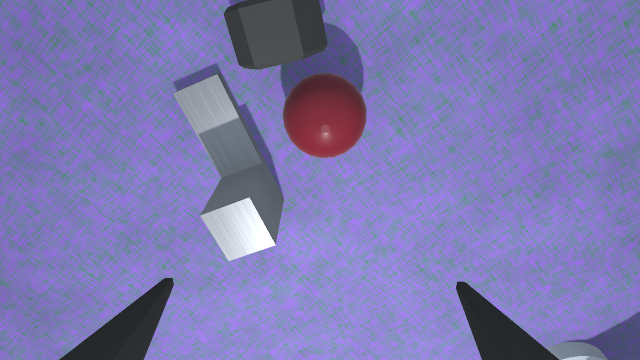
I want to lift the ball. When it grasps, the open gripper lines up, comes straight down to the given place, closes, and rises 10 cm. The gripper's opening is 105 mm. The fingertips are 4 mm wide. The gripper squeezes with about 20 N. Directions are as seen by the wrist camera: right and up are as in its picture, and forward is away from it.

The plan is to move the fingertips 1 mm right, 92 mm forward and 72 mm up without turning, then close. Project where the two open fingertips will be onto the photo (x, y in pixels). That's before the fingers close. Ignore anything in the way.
(234, 124) and (403, 126)

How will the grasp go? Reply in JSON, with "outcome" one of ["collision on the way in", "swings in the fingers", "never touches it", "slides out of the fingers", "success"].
{"outcome": "slides out of the fingers"}

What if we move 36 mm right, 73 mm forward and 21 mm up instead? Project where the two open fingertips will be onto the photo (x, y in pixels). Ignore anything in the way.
(288, 208) and (471, 211)

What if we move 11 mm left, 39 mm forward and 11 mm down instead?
(181, 281) and (402, 284)

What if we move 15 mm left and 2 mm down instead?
(133, 286) and (417, 290)

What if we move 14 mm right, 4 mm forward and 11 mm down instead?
(214, 307) and (489, 310)

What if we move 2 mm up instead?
(173, 277) and (456, 280)

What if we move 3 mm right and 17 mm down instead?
(181, 328) and (464, 331)

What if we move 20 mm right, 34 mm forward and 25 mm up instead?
(245, 205) and (471, 209)
